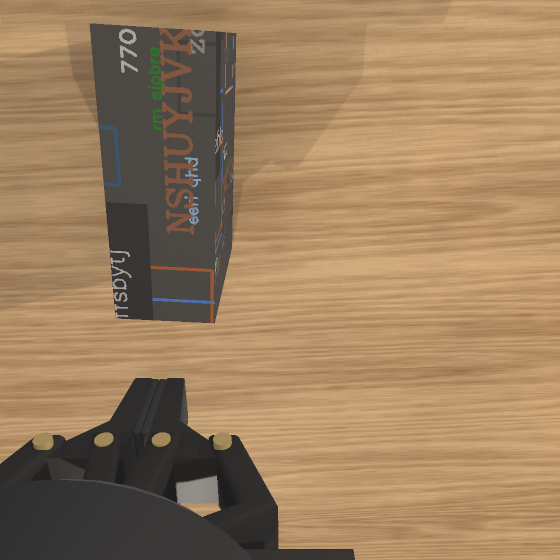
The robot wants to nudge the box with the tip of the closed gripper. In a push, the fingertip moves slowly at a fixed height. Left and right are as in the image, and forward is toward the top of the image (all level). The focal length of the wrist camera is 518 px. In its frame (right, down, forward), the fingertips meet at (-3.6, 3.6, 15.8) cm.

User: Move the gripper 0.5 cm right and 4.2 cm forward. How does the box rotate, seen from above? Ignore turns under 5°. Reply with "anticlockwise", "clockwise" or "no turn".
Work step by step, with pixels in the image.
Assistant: The push goes from (161, 398) to (165, 274).
In the image, it goes mostly up.
The center of mass is at (180, 165). Projected to the push's height, it's at (168, 180).
The push's line passes through the center of mass.
Pushing up, through the center of mass, slides it with almost no turn.
Answer: no turn

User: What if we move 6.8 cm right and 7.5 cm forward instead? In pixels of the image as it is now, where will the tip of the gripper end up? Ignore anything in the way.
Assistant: (409, 151)

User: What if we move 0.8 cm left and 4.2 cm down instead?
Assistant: (163, 328)
